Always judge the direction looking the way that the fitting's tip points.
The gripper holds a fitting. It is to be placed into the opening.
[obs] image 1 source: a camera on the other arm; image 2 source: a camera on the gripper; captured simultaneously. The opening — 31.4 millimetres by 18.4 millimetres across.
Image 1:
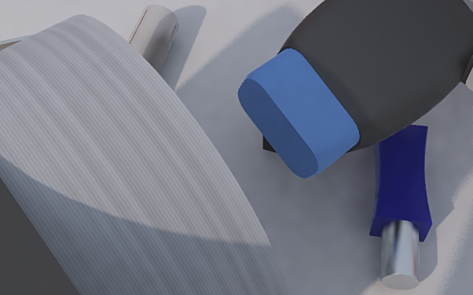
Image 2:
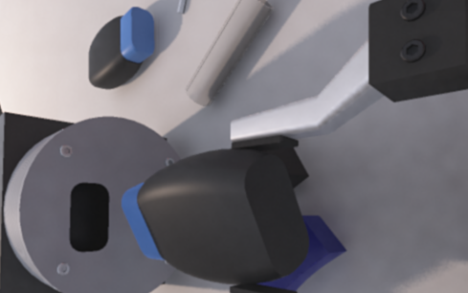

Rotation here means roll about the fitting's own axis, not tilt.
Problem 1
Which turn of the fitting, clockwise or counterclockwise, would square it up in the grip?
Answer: Clockwise
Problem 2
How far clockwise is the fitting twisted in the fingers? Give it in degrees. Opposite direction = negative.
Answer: -26
